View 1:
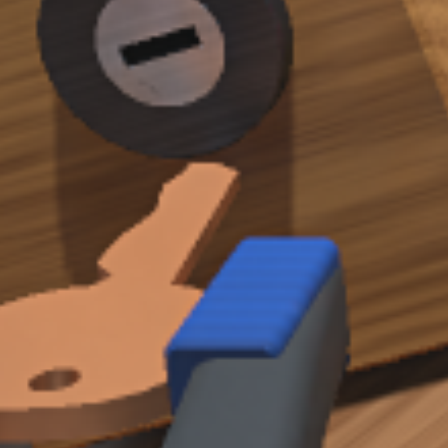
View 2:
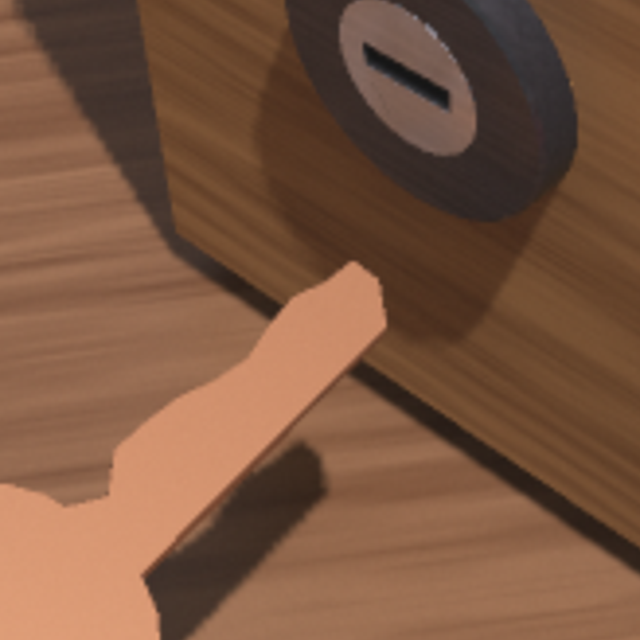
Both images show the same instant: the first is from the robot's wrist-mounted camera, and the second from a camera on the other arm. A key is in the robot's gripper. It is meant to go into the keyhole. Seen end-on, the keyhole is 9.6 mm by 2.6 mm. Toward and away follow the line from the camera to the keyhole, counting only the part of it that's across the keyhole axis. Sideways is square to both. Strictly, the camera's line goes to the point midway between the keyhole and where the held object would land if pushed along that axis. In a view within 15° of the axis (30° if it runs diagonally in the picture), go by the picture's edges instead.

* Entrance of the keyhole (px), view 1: (160, 46)
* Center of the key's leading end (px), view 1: (203, 171)
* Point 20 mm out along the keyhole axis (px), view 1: (92, 107)
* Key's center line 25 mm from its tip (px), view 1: (144, 262)
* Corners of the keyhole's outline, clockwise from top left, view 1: (117, 47), (193, 24), (202, 45), (126, 68)
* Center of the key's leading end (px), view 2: (363, 276)
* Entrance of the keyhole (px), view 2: (406, 77)
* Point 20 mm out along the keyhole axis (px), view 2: (231, 211)
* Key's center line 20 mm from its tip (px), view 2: (207, 430)
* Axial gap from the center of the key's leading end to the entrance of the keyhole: 10 mm
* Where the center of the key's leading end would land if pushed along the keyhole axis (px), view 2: (446, 209)
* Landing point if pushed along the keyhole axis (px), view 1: (231, 138)
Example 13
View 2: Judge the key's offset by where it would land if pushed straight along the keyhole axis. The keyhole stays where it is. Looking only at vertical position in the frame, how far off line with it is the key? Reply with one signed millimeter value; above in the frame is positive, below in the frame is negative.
-11 mm
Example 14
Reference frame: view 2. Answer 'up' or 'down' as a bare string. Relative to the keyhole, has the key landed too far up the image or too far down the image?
down
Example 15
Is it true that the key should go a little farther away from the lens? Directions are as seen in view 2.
No
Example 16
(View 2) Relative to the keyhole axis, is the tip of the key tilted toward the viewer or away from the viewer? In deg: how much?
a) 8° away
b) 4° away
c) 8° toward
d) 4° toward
b
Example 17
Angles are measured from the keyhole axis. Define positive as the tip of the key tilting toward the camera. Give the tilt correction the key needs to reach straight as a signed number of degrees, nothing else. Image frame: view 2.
4
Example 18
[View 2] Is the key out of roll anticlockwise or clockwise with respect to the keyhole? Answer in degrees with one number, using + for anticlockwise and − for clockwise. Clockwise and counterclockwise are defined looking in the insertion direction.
-17
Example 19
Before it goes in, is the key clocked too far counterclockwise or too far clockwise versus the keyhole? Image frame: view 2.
clockwise
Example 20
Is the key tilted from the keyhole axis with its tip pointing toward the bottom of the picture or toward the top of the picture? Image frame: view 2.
Up
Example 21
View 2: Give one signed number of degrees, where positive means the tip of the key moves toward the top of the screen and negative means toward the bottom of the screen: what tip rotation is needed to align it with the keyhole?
-5
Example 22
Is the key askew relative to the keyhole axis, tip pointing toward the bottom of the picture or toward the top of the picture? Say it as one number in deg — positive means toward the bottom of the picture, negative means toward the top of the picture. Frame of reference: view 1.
2
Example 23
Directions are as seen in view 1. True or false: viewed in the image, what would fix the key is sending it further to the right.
False
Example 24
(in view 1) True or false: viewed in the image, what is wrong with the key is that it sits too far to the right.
True
